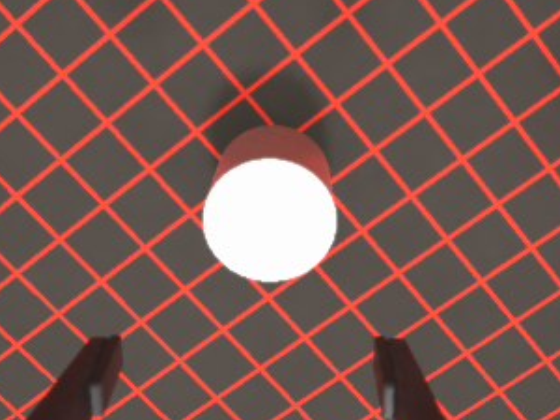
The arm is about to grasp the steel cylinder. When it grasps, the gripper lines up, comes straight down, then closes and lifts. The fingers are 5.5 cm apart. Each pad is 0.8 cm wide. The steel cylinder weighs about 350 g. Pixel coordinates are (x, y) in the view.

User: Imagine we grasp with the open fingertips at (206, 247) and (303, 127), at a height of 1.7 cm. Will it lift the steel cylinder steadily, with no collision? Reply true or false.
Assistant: true
